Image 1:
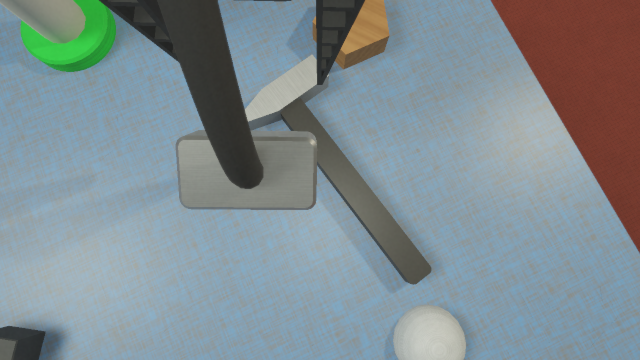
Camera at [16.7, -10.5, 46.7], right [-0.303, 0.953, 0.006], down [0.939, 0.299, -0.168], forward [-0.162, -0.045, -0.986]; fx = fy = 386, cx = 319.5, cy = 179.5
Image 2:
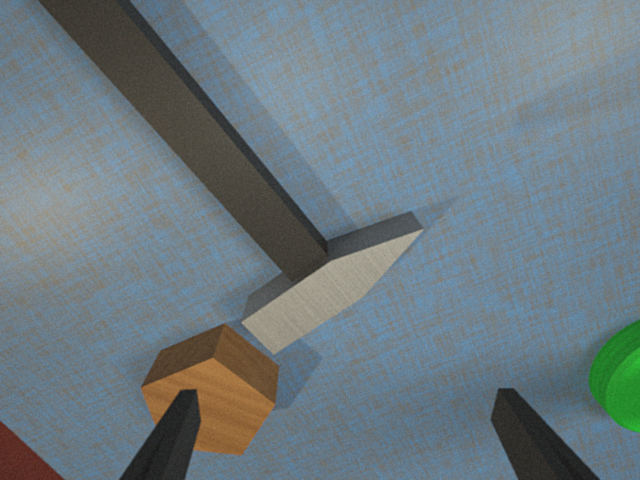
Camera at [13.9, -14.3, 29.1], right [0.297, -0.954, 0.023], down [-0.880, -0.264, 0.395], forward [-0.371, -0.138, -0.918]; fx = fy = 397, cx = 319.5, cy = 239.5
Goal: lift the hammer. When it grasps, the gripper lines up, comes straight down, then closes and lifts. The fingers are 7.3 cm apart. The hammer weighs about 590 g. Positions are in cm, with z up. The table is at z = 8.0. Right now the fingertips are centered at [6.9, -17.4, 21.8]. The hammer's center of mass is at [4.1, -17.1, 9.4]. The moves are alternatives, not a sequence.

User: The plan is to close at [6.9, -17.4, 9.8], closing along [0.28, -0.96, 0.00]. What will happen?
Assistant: A finger hits the hammer on the way in.

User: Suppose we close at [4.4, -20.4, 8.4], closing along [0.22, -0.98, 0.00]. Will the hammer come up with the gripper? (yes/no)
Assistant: no

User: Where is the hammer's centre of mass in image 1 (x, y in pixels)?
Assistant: [293, 105]

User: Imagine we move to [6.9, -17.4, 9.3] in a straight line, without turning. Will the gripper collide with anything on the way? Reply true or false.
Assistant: true
